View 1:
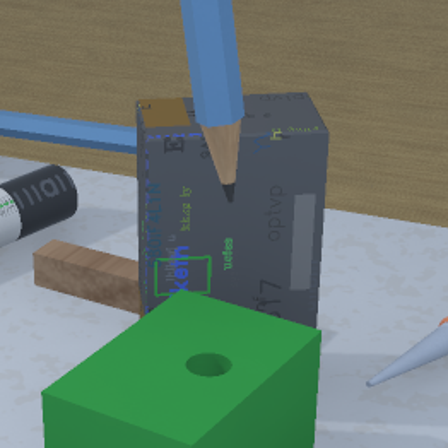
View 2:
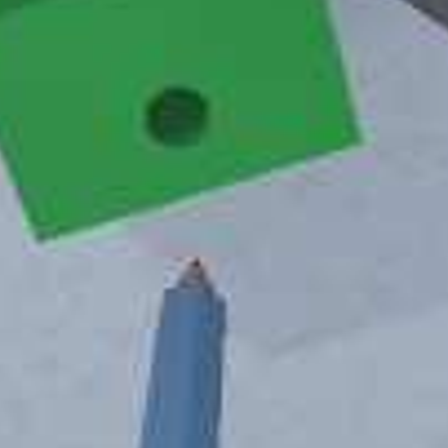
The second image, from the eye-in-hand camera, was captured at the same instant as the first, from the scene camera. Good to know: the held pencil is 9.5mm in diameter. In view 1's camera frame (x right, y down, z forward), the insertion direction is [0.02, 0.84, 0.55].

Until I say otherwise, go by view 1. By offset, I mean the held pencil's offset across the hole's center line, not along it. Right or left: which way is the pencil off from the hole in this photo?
It's off to the right.

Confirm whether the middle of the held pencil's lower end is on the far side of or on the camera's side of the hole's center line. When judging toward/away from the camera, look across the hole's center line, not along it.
Camera's side

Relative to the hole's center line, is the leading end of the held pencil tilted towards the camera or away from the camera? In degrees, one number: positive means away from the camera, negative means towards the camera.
-3

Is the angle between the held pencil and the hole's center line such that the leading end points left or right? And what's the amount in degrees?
8° right

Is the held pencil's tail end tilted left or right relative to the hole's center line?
Left
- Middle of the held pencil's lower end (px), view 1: (230, 201)
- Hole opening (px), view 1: (208, 364)
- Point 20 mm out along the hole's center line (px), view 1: (210, 282)
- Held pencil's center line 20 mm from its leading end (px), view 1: (218, 104)
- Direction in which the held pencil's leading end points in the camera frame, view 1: [0.16, 0.86, 0.49]
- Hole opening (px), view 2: (177, 117)
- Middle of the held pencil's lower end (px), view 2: (196, 262)
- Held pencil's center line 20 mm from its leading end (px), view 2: (191, 321)
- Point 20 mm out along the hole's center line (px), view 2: (180, 175)
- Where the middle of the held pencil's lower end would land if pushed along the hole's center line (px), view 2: (188, 140)
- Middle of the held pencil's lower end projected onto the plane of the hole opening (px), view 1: (226, 368)

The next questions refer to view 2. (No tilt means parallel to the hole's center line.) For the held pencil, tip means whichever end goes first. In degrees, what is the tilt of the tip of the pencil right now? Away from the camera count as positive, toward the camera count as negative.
+8°
